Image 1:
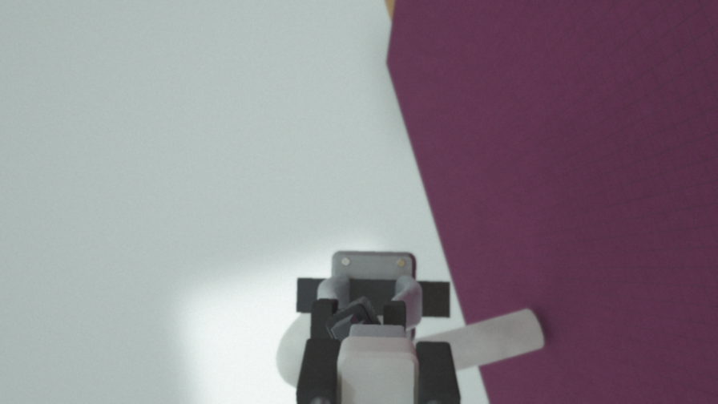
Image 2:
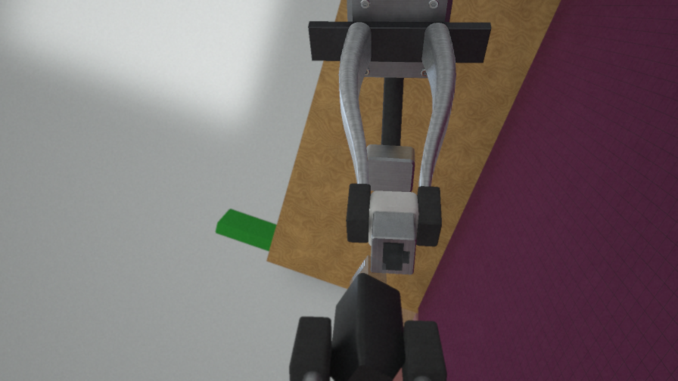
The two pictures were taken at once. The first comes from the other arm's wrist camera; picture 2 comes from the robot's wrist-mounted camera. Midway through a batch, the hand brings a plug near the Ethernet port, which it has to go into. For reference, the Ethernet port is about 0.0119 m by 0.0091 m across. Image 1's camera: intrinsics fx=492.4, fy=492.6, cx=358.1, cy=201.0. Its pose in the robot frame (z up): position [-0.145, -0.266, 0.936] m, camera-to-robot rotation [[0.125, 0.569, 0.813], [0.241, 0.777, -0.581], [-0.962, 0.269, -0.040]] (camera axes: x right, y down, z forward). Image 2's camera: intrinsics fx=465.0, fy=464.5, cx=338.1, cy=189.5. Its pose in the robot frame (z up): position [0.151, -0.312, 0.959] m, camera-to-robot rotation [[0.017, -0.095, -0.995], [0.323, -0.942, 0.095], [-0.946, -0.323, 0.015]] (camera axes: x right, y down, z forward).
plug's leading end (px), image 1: (349, 342)
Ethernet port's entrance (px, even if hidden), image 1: (377, 352)
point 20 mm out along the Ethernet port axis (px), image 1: (376, 332)
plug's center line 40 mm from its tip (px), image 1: (359, 323)
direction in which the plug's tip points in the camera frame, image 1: [-0.07, -0.11, -0.99]
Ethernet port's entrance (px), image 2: (392, 256)
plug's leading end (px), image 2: (367, 272)
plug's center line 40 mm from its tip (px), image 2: (367, 361)
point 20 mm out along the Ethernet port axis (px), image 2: (392, 297)
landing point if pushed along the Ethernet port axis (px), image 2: (369, 255)
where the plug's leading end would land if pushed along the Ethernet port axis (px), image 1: (347, 351)
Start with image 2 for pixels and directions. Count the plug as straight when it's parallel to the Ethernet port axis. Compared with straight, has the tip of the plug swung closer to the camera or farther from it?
farther
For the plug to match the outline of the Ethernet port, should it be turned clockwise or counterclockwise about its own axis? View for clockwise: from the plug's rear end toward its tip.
counterclockwise
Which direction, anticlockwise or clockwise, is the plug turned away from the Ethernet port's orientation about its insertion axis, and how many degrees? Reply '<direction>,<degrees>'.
clockwise,29
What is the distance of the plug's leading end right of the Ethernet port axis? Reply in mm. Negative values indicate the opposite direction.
-8
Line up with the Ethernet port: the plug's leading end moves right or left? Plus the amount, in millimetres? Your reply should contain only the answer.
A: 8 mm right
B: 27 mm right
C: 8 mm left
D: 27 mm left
A
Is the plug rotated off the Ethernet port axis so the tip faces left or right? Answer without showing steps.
left
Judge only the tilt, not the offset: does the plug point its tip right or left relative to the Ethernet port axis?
left
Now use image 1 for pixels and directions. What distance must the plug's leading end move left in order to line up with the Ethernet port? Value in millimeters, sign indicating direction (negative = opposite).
-8
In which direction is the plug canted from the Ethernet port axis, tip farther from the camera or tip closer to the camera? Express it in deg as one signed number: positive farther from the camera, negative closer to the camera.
-7
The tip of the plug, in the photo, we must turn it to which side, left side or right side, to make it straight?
right
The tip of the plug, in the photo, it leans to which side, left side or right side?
left
